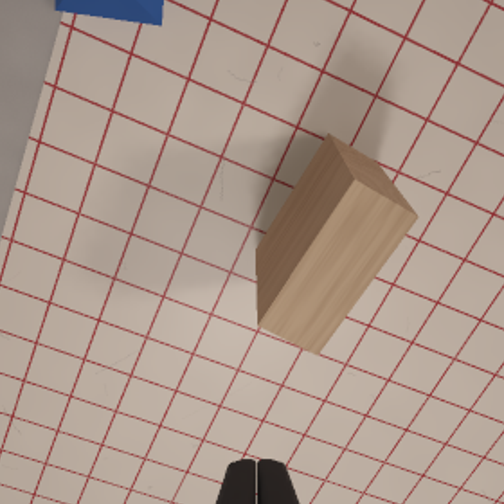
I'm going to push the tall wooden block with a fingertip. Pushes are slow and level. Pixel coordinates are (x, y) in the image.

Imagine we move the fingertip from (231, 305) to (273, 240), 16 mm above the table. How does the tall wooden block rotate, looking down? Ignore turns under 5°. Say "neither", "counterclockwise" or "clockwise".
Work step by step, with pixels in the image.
In the image, it goes mostly up.
The center of mass is at (323, 236). Projected to the push's height, it's at (317, 218).
The push's line passes left of the center of mass.
Pushing up, left of the center of mass, turns it clockwise.
Answer: clockwise
